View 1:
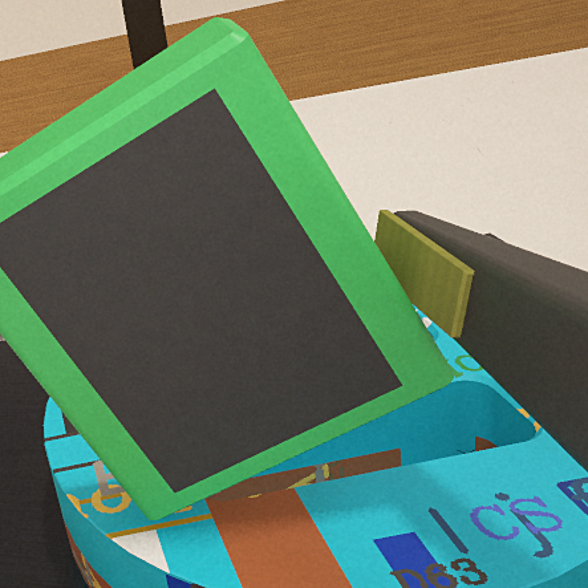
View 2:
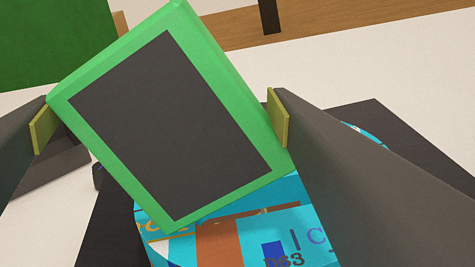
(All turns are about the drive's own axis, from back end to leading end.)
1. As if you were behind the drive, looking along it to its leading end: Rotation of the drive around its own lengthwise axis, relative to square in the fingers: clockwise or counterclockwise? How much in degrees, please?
Clockwise, 6 deg
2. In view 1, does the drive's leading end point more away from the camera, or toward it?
Away
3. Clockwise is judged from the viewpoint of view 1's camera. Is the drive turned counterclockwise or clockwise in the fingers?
Clockwise
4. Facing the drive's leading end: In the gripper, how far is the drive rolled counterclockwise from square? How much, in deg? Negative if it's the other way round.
+6
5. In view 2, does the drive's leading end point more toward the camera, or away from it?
Away
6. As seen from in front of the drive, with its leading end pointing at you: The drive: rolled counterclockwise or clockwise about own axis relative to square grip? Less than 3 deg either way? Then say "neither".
Counterclockwise
